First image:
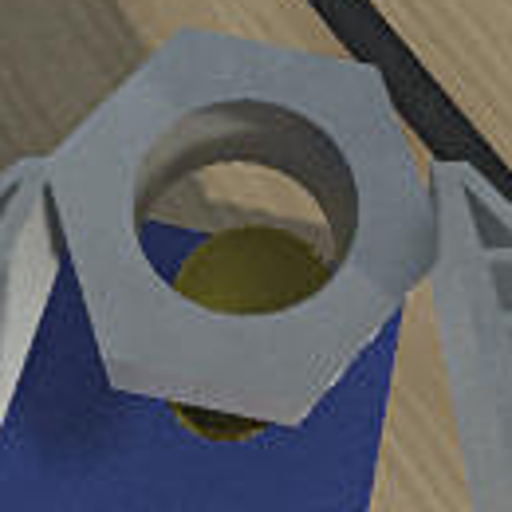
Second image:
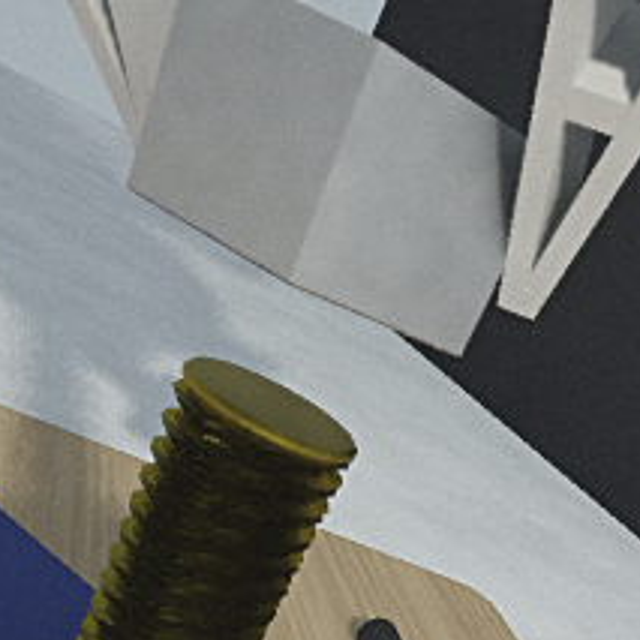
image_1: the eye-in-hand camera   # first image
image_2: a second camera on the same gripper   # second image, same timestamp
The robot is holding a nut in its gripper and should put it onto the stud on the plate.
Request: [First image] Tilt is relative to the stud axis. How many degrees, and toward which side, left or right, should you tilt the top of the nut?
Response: 2 degrees, right

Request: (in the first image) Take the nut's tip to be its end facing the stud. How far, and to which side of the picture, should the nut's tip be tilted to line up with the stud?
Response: 2° to the left

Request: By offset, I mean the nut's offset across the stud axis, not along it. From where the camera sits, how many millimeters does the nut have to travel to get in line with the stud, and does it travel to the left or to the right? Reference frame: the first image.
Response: 5 mm, to the right

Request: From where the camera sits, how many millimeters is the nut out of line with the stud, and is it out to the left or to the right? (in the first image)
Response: 5 mm, to the left

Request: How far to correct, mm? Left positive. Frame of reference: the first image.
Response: -5 mm

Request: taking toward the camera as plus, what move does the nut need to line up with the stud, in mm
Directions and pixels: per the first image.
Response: +1 mm

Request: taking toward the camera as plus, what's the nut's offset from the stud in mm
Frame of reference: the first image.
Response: -1 mm
